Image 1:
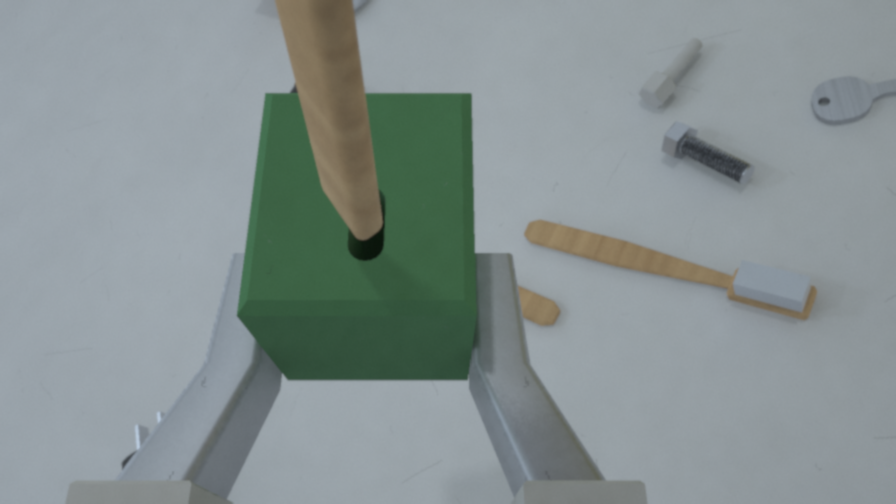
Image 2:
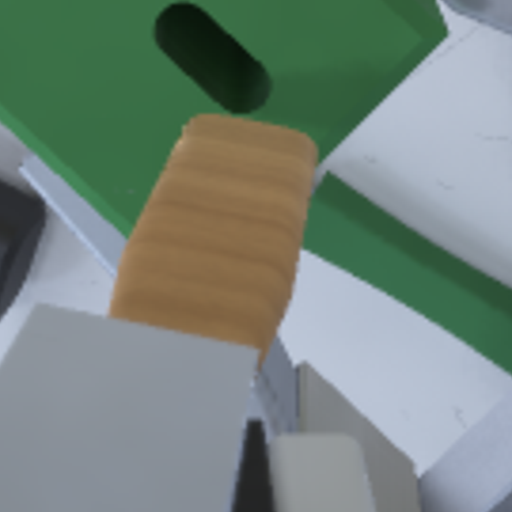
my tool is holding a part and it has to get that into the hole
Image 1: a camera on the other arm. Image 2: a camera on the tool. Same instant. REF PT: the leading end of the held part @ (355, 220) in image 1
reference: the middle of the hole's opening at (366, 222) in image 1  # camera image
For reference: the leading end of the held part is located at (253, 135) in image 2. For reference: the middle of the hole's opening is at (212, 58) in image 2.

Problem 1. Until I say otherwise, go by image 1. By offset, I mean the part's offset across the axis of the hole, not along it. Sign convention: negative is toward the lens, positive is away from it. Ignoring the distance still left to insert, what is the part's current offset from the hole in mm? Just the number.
-5.0

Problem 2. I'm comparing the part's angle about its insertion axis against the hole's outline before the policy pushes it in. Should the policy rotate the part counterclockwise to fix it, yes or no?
No.

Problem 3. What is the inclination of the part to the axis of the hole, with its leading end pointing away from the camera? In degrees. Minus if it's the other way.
-5

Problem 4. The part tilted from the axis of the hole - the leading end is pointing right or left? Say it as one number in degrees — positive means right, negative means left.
-1
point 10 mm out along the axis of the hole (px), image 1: (359, 187)
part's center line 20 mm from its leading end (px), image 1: (334, 114)
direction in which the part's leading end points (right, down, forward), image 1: [0.00, 0.50, 0.87]
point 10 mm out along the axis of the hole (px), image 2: (209, 88)
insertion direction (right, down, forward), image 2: [0.07, -0.13, 0.99]
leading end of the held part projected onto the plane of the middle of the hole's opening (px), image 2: (253, 100)
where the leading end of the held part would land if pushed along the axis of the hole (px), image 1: (363, 255)
